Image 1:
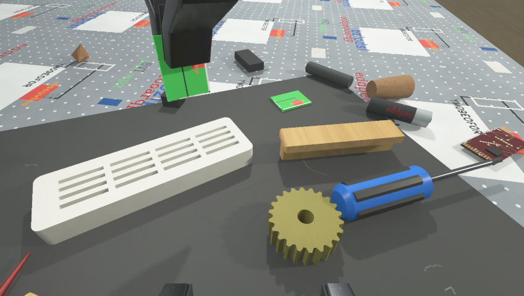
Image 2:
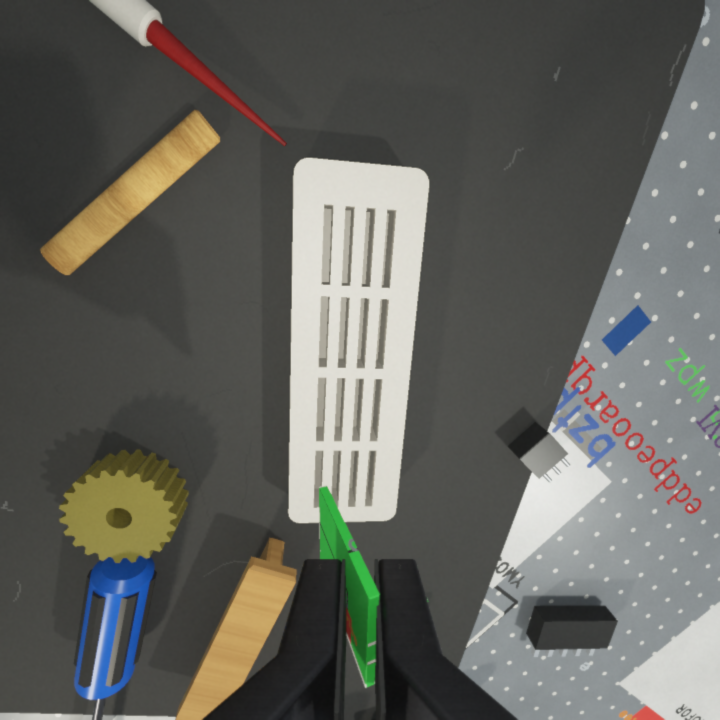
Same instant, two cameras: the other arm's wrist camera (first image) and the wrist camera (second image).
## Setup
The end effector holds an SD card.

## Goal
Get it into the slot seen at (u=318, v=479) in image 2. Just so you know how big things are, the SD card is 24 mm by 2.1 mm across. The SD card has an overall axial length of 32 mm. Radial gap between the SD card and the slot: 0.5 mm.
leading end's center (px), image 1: (189,96)
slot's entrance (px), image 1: (223,147)
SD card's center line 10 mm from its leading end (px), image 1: (186,78)
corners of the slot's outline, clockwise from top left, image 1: (205,152), (238,140), (240,142), (207,155)
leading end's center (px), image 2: (323,524)
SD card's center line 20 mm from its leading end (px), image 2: (349,589)
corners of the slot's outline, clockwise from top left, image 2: (315,450), (323,450), (321,507), (313,507)
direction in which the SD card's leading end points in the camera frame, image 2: [-0.37, -0.32, 0.87]
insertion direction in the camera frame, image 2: [-0.12, -0.27, 0.96]
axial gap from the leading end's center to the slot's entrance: 45.4 mm
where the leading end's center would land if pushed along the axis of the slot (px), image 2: (320,441)
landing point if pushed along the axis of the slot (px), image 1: (200,155)
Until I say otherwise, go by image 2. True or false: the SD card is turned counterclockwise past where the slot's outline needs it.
True
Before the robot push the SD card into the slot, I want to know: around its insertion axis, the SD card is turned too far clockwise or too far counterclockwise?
Too far counterclockwise
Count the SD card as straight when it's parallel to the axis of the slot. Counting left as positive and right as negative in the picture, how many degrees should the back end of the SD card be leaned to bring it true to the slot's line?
14.9°
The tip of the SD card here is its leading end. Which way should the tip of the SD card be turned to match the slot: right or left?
Right
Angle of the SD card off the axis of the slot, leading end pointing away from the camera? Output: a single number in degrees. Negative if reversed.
-4.3
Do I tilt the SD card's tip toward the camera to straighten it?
No.
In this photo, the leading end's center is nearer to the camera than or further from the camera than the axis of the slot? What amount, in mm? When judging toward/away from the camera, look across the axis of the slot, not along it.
16.3 mm nearer
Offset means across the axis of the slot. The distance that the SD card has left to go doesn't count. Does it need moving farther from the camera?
Yes.
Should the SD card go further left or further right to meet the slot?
left
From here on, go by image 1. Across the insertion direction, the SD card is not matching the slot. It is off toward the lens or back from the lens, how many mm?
Toward the lens, 5.0 mm.
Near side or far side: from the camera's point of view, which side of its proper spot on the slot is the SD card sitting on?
Near side
